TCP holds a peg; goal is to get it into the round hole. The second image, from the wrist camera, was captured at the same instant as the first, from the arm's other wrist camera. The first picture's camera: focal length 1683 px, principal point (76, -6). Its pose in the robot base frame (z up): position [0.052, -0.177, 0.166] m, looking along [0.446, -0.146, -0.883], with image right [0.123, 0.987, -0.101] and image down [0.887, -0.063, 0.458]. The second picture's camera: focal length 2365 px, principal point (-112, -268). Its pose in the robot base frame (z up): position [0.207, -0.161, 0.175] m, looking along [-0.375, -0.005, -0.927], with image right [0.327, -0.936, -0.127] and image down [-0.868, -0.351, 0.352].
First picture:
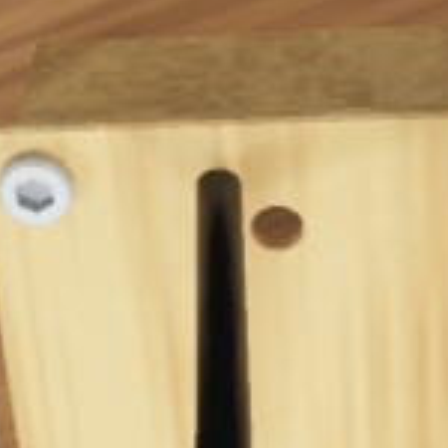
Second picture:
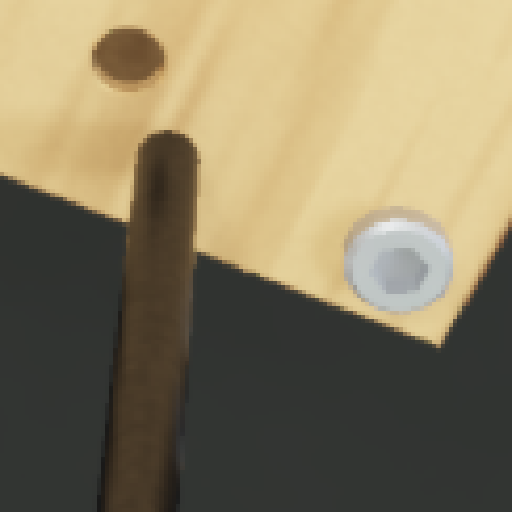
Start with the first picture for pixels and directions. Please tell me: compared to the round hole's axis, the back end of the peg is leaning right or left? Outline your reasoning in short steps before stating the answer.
Tip at (218, 184)
30 mm back along its center line: (223, 425)
If it were straight, that would be at (207, 419)
The difference has a component of 16.0 px right
At about 14.1 px/mm, that's 16.0 / 14.1 = 1.1 mm
Its back end leans asin(1.1 / 30) = 2° that way, so its tip points left
Final answer: right
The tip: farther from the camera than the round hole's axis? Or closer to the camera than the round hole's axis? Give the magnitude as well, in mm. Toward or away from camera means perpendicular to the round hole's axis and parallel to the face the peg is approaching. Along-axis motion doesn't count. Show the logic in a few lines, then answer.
The first picture: tip at (218, 184), round hole at (277, 228)
The second picture: tip at (168, 155), round hole at (128, 61)
Let g be the gap along the axis, d the offset away from the first picture's camera, and s the offset to the right in the first picture
s ≈ -5.2 mm
In the first picture it looks -3.8 mm out along the axis: 0.58 g + 0.82 d + 0.02 s = -3.8
In the second picture it looks 5.6 mm out along the axis: 0.48 g - 0.81 d - 0.34 s = 5.6
Solving: g = 0.2 mm, d = -4.6 mm
Final answer: closer, 4.6 mm
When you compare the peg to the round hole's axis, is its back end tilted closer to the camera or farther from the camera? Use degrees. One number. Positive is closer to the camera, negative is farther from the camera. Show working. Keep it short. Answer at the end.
Tip at (218, 184)
30 mm back along its center line: (223, 425)
If it were straight, that would be at (207, 419)
The difference has a component of 6.2 px farther from the camera
At about 10.84 px/mm, that's 6.2 / 10.84 = 0.6 mm
Its back end leans asin(0.6 / 30) = 1° that way, so its tip points closer to the camera
Final answer: -1
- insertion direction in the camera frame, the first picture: [0.10, -0.46, 0.88]
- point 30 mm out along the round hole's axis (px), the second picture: (108, 345)
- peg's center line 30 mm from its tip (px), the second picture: (143, 438)
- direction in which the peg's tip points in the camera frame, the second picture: [0.15, -0.32, 0.93]
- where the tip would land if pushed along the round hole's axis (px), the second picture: (168, 153)
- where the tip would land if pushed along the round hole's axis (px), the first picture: (218, 182)
